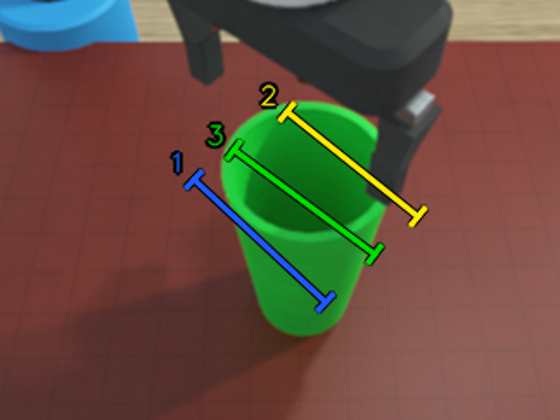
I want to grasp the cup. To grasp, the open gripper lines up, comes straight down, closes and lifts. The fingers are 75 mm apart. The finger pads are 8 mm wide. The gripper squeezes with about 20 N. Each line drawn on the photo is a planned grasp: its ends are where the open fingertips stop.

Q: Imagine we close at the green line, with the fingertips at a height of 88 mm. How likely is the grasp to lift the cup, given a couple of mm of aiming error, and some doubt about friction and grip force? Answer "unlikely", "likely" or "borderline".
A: likely
